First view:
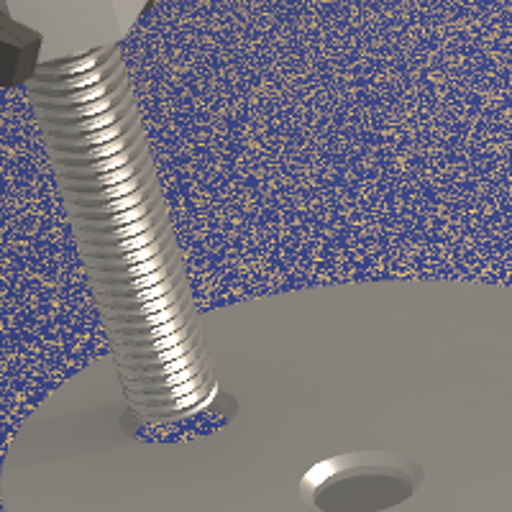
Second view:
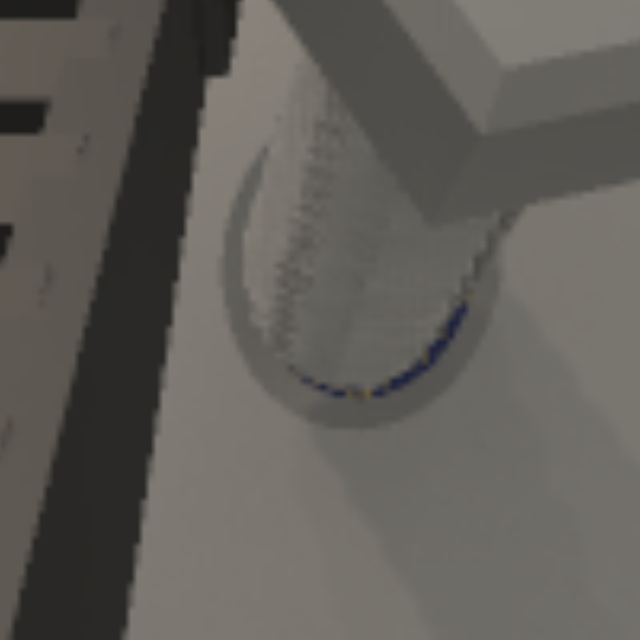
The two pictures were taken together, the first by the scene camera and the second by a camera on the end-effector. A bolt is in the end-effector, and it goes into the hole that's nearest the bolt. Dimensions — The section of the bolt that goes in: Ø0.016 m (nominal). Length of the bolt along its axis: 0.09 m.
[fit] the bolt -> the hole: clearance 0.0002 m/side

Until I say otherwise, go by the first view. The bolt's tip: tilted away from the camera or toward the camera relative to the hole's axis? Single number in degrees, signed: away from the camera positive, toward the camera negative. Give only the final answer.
7.9

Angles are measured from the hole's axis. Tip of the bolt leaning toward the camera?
No

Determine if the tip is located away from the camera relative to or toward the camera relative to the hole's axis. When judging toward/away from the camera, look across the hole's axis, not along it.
Away

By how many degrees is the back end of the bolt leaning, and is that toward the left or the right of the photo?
6.5°, toward the left.

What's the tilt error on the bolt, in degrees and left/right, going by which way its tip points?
6.5° right
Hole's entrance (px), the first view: [179, 414]
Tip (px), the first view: [174, 397]
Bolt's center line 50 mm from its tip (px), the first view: [100, 155]
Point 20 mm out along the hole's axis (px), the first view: [163, 312]
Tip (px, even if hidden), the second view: [353, 252]
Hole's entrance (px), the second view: [363, 250]
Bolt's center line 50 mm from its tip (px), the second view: [456, 37]
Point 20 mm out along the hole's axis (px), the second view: [344, 171]
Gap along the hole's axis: 3.0 mm
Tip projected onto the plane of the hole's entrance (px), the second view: [355, 263]
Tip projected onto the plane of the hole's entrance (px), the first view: [176, 412]
